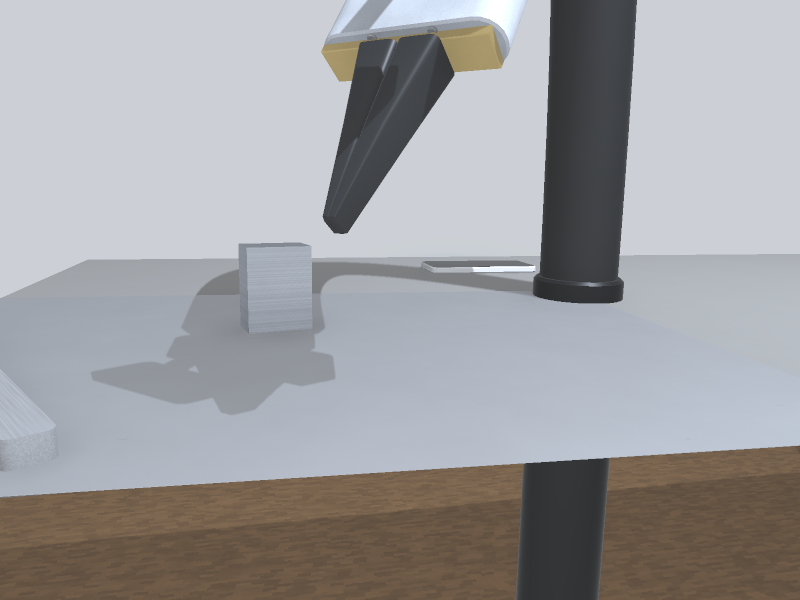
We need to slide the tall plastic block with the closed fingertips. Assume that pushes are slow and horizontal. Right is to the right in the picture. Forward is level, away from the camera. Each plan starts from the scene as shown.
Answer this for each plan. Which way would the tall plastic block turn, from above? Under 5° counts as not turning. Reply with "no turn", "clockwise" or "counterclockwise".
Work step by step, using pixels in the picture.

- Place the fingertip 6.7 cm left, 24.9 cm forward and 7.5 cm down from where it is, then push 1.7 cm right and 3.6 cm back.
Center of mass: (275, 286)
Path: (285, 296) to (298, 304)
Looking along the push, its line passes 2.0 cm left of the center of mass.
Pushing on the left turns it clockwise.
Answer: clockwise

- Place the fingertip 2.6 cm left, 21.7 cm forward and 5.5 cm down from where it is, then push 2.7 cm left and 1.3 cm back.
Center of mass: (275, 286)
Path: (329, 278) to (292, 280)
The line of the push goes through the center of mass.
That leaves almost no lever to turn it.
Answer: no turn
